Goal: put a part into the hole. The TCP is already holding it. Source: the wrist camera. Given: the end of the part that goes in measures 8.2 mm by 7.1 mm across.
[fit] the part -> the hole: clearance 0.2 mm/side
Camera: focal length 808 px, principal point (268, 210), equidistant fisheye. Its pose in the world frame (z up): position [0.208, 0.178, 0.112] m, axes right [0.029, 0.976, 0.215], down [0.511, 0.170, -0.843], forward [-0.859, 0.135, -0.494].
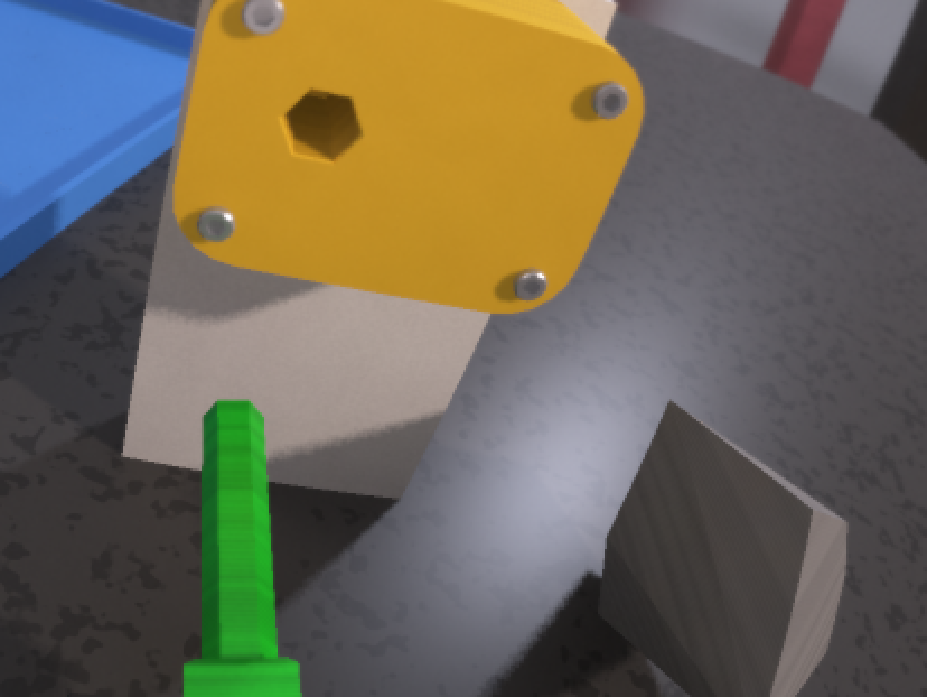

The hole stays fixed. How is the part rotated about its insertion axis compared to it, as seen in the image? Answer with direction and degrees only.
counterclockwise 10.3 degrees
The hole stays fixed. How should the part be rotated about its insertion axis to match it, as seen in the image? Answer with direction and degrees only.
clockwise 10.3 degrees
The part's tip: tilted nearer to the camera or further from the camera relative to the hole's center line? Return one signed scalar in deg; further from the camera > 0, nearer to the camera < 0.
-6.2
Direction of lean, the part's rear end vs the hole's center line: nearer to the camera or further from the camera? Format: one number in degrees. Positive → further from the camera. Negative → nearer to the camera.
+6.2
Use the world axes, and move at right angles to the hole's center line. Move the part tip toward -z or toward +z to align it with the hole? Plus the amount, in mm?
42.8 mm +z
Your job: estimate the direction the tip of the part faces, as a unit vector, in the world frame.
[-0.99, -0.04, 0.09]
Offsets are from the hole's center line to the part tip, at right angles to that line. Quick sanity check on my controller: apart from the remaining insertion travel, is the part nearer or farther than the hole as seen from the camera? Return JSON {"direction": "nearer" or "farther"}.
{"direction": "farther"}
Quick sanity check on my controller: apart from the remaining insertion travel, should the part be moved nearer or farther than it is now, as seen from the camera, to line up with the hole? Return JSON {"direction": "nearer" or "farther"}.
{"direction": "nearer"}
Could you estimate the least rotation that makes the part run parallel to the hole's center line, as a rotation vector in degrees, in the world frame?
[0, -5, -5]
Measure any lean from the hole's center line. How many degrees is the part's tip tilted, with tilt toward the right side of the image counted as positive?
-3.6°
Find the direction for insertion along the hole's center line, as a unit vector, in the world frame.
[-1.00, 0.05, 0.00]
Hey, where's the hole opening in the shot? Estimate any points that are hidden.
(321, 127)
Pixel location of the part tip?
(233, 415)
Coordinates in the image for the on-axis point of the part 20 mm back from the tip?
(236, 544)
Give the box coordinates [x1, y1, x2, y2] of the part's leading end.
[204, 398, 261, 431]
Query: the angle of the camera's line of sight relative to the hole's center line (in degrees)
24.4
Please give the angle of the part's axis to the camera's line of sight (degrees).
50.9
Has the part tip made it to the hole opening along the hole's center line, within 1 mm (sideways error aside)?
Yes
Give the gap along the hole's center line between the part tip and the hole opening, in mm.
0.6
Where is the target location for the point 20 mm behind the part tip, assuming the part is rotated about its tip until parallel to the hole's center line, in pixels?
(225, 534)
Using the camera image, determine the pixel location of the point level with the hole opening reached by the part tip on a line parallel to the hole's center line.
(233, 412)
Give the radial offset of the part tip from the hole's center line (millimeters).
42.9
